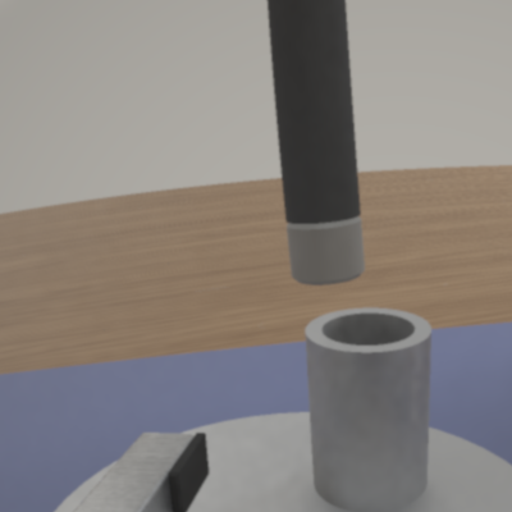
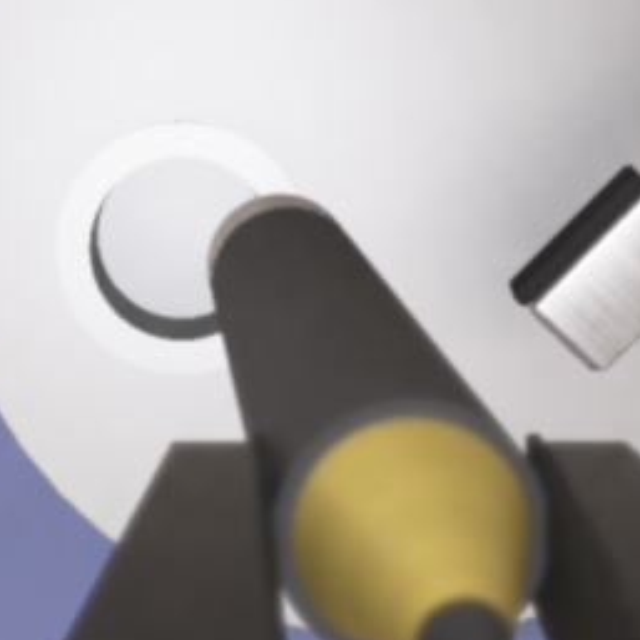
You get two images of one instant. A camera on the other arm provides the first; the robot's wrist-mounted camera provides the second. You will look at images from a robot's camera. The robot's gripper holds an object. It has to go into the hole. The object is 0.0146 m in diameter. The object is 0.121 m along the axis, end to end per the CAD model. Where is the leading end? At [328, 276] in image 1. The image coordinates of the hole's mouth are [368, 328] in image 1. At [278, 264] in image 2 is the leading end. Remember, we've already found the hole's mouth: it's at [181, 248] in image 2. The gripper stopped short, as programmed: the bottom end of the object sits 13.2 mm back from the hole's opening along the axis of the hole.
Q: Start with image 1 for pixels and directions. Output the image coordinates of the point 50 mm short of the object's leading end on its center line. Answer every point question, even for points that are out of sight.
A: [308, 23]

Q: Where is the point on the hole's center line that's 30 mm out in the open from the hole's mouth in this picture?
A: [367, 188]

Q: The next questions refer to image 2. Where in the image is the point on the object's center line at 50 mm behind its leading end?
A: [325, 360]

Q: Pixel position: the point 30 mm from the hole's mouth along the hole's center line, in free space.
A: [181, 270]

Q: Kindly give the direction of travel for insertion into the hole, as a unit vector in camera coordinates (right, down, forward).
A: [-0.01, -0.05, 1.00]

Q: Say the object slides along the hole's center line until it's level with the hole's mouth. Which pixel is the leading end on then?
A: [273, 255]

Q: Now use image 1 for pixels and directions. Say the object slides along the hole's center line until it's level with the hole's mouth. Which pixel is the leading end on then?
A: [330, 338]

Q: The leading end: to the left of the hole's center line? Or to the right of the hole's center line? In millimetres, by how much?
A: left, 8.0 mm

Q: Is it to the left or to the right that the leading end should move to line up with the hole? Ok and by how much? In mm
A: right, 8.0 mm

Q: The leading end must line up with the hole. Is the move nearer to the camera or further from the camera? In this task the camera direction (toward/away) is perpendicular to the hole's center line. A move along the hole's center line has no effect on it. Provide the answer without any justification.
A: further

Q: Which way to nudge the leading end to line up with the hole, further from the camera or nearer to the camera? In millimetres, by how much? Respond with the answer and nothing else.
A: further, 5.6 mm

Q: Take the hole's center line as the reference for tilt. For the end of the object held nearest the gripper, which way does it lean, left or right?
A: left

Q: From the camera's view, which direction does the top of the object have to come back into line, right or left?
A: Right

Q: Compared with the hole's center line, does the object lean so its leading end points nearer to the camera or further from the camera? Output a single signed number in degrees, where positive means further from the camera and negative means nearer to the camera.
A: -2

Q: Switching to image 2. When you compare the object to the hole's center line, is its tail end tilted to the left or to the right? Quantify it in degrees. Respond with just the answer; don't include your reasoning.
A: right, 1 deg

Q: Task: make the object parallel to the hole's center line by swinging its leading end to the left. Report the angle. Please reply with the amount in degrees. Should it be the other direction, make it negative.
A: -1

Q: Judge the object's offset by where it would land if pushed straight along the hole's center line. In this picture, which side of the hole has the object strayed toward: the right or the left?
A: It has strayed toward the right.
